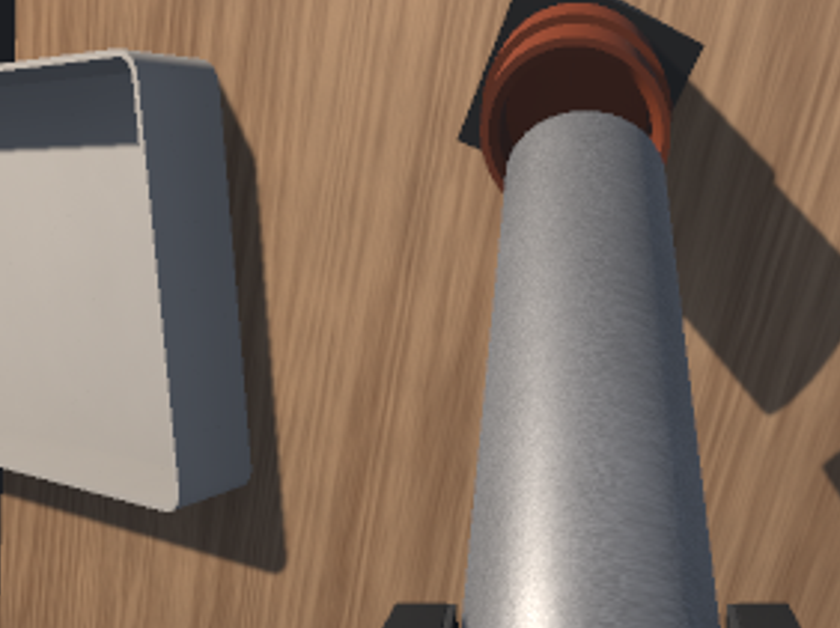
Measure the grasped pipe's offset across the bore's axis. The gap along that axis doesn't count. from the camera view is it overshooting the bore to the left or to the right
to the right

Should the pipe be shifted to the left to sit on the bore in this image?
Yes

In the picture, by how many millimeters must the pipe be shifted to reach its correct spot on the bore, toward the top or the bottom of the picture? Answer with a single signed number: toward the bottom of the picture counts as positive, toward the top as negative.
-5.4 mm

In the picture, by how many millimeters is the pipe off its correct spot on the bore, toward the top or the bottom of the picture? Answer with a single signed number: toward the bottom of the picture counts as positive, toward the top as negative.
+5.4 mm

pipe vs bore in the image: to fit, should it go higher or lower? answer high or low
high

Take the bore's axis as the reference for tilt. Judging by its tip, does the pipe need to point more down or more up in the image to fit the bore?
down

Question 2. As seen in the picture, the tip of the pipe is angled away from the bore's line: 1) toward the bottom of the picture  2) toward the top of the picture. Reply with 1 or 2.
2
